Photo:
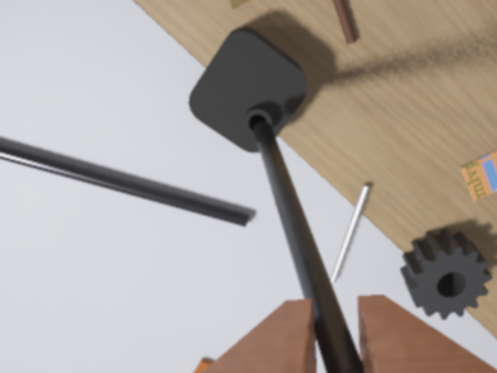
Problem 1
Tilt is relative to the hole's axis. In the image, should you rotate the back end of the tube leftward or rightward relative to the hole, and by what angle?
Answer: Leftward, 7.2°
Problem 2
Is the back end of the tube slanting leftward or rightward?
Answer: It slants rightward.
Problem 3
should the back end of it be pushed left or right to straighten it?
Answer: left
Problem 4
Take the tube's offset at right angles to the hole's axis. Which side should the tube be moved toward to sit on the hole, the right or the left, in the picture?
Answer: left
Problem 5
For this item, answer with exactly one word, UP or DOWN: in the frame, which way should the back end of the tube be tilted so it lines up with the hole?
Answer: UP
